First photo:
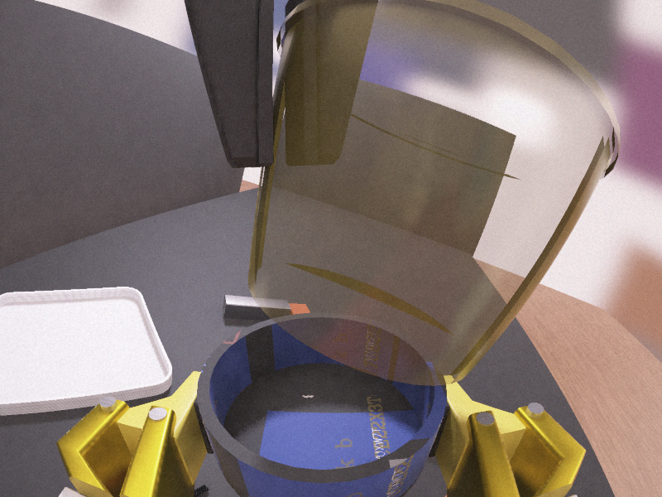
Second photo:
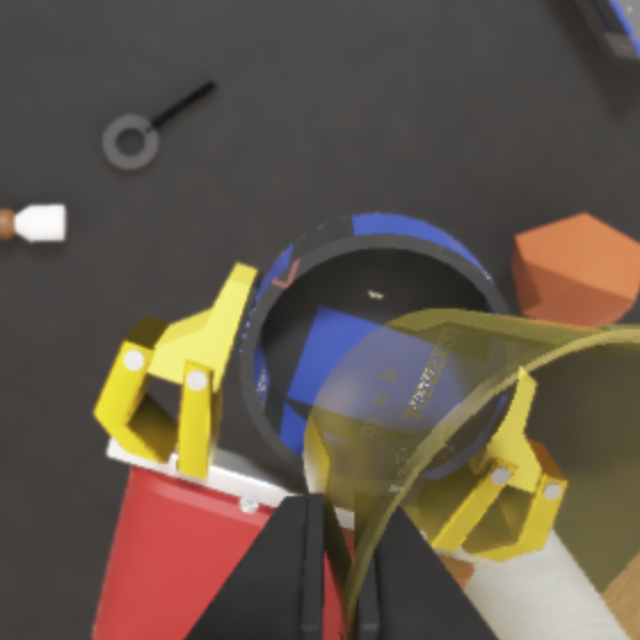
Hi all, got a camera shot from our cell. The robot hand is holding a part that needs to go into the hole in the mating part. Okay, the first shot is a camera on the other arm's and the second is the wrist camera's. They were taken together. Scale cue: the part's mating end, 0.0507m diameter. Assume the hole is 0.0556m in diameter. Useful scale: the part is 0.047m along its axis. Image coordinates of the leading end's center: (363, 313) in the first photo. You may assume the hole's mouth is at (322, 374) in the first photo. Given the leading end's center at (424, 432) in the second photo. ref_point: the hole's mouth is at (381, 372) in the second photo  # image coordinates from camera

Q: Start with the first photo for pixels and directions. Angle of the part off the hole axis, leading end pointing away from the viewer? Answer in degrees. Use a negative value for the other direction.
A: -10
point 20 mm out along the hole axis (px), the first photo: (323, 305)
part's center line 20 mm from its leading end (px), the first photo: (400, 226)
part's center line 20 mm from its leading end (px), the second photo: (478, 480)
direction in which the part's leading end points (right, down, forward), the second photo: [-0.35, -0.37, 0.86]
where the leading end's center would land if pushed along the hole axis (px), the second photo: (415, 391)
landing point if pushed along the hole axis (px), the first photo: (357, 379)
